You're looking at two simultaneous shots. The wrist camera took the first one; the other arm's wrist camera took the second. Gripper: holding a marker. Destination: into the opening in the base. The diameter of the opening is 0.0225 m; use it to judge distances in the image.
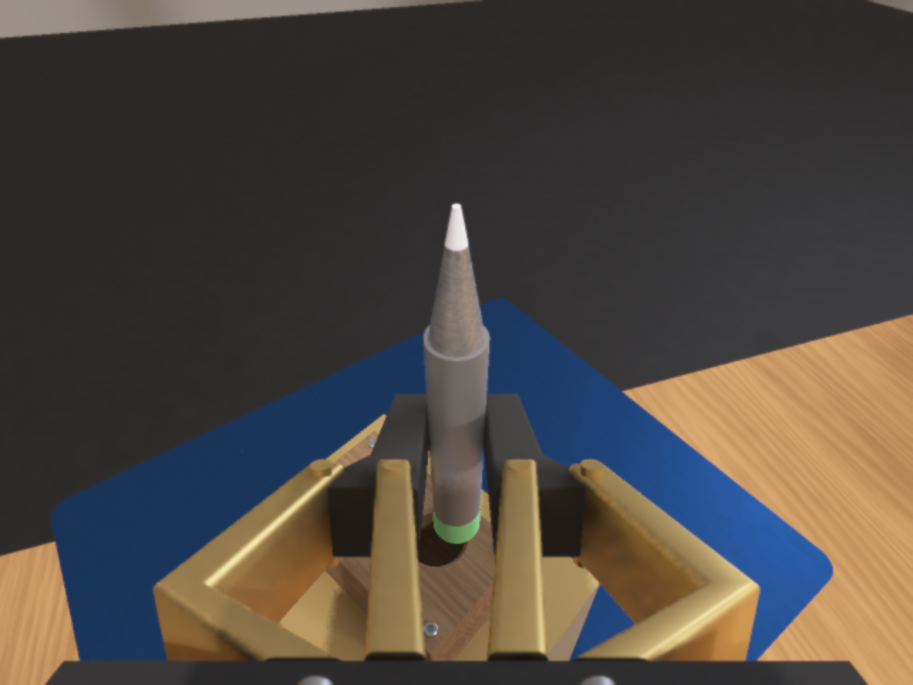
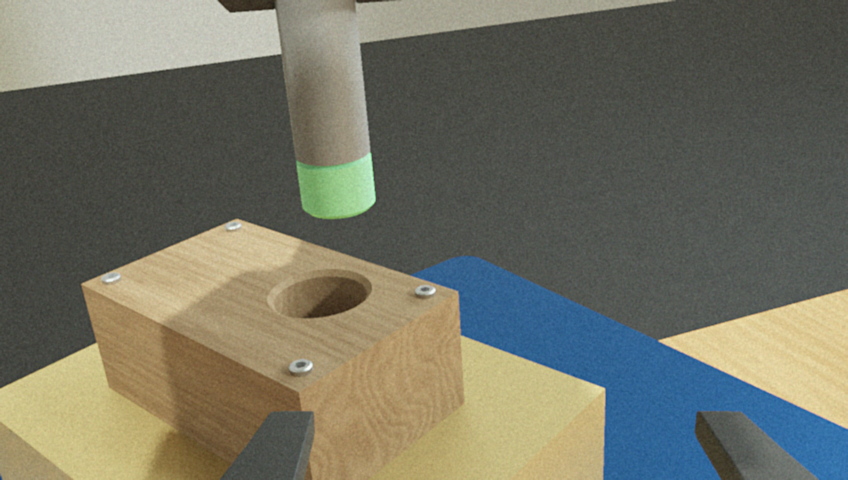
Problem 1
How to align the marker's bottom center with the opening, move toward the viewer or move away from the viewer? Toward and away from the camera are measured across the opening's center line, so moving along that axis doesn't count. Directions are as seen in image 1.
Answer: Away
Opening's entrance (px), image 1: (435, 536)
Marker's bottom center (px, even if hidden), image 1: (456, 523)
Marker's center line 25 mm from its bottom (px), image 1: (456, 482)
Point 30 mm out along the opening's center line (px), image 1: (433, 494)
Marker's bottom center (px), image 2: (339, 206)
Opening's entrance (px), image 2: (319, 292)
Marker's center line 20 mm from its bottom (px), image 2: (328, 118)
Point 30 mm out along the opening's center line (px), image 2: (304, 175)
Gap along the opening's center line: 25.0 mm
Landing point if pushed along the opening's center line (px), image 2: (351, 306)
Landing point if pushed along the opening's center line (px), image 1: (456, 557)
